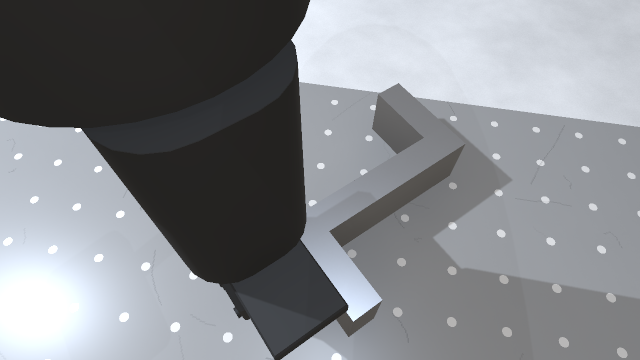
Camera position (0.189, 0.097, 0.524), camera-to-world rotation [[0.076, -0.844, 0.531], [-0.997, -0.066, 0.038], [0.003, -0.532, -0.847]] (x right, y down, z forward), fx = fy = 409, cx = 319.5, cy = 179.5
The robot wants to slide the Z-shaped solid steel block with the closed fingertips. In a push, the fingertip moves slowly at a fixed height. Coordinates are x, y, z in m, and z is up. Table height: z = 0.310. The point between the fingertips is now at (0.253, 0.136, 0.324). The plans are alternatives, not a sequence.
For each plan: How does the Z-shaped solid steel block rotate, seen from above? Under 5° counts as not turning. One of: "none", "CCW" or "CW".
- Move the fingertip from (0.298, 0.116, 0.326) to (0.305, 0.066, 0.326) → CCW
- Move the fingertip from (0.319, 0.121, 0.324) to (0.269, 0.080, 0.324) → CCW
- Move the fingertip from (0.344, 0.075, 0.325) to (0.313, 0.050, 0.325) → CW
